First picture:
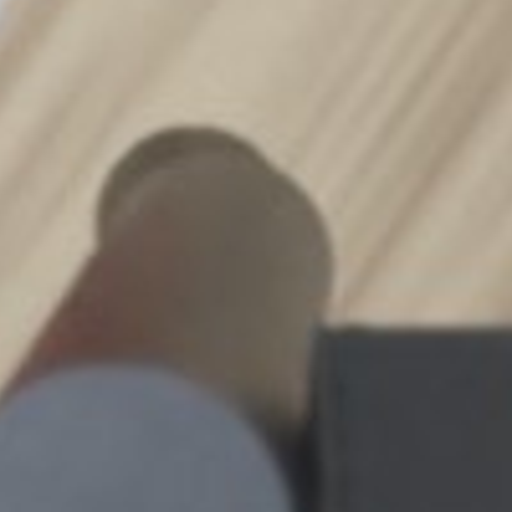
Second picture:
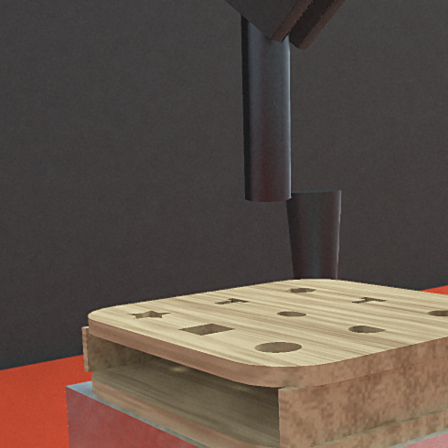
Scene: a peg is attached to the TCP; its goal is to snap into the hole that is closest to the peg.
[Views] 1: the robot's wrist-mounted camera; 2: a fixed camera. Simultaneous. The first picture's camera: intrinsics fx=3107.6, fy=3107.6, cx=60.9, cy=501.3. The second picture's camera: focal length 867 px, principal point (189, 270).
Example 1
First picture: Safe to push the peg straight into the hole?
No. Swing the peg's rear end 6° right and 3° up in the image, pivoting on its leading end. Move the peg 1.4 mm down in the image. Then push it straight in.
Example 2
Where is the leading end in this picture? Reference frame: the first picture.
(218, 268)
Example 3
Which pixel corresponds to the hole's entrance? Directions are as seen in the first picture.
(192, 223)
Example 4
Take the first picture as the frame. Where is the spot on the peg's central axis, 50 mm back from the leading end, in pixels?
(136, 482)
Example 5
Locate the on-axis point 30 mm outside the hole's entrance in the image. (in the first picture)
(213, 272)
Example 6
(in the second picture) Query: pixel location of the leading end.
(267, 197)
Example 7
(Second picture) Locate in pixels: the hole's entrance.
(278, 347)
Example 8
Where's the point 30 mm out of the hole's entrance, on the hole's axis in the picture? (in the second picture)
(274, 237)
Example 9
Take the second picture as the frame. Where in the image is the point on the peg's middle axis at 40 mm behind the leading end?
(265, 42)
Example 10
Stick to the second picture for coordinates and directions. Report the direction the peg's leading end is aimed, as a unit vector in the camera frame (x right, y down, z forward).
[0.04, 0.97, 0.25]
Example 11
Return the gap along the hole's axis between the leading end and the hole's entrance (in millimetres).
40.5 mm
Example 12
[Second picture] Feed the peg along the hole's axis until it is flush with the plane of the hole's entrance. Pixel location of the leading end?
(272, 347)
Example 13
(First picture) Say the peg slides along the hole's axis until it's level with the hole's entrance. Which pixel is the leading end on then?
(189, 202)
